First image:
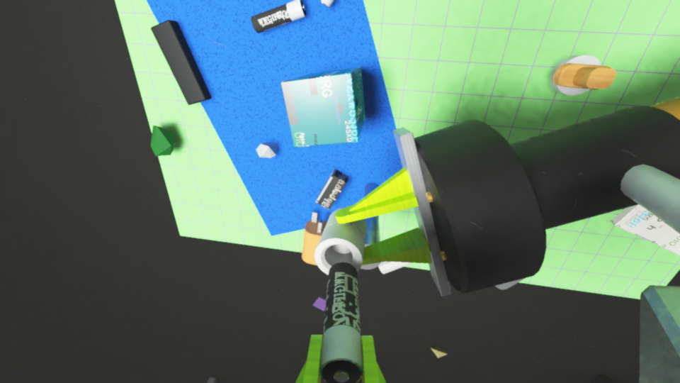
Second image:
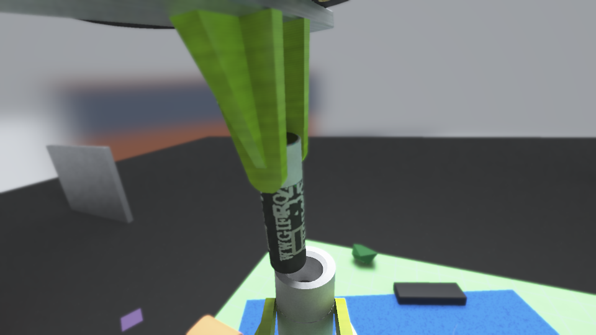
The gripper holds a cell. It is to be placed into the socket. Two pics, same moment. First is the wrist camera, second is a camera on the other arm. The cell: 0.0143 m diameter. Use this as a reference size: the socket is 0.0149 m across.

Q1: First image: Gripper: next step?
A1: Tilt the cell's back end 8° left and 3° away from the camera, pivoting on its tip. Shift the cell 4 mm left and 5 mm toward the camera. Then push it straight in.
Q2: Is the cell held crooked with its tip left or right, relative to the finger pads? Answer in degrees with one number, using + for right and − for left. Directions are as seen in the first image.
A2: 0
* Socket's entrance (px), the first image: (338, 258)
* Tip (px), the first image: (342, 273)
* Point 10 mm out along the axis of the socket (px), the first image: (334, 272)
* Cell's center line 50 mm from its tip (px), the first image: (341, 373)
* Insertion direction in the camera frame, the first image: [0.17, -0.40, 0.90]
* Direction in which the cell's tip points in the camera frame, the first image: [0.02, -0.39, 0.92]
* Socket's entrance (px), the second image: (304, 264)
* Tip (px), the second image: (288, 259)
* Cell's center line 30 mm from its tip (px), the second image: (282, 194)
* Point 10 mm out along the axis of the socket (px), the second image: (304, 243)
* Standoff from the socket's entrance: 4 mm
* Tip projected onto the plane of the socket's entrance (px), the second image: (288, 266)
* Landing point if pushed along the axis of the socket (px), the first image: (343, 268)
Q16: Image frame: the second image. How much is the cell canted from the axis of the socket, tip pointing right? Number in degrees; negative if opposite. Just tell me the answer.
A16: 2
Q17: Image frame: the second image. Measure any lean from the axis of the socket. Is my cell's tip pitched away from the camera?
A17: Yes.
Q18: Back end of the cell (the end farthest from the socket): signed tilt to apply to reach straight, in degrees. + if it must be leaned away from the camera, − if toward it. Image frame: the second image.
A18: 8°
